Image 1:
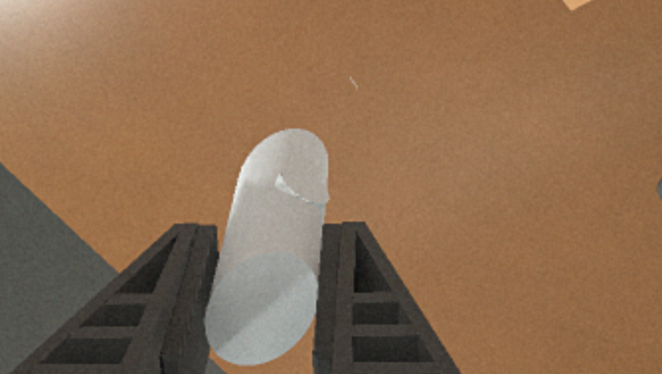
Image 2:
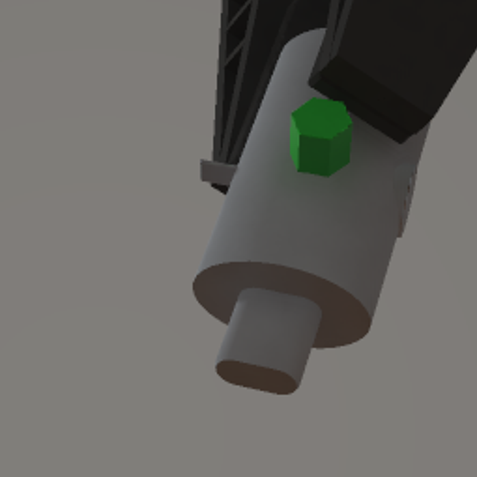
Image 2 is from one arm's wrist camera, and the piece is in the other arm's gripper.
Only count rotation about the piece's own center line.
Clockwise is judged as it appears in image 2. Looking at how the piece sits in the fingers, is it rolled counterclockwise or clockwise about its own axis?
Counterclockwise
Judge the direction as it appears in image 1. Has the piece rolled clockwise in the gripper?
Yes
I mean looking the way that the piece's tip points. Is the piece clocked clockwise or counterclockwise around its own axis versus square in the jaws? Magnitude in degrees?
31.2 degrees clockwise
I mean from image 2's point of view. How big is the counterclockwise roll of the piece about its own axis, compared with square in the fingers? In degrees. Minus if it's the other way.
31.2
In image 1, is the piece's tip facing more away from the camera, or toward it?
Away
